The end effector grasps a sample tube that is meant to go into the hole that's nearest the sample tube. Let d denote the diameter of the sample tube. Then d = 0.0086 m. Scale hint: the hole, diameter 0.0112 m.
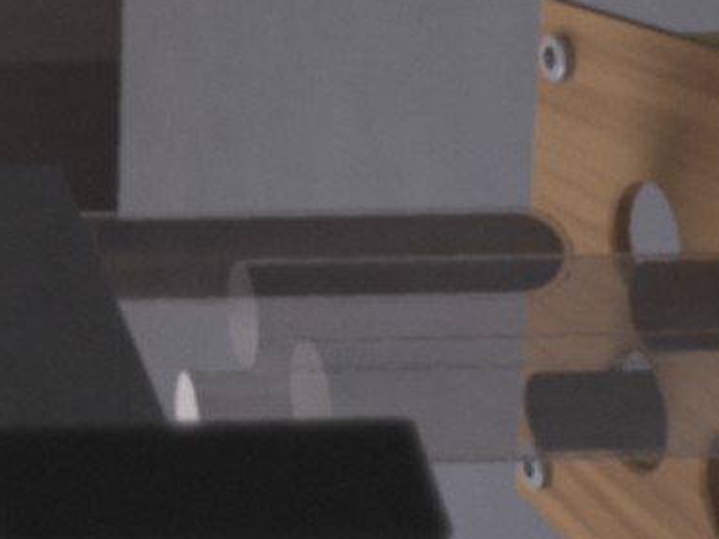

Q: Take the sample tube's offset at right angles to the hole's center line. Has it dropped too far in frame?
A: Yes
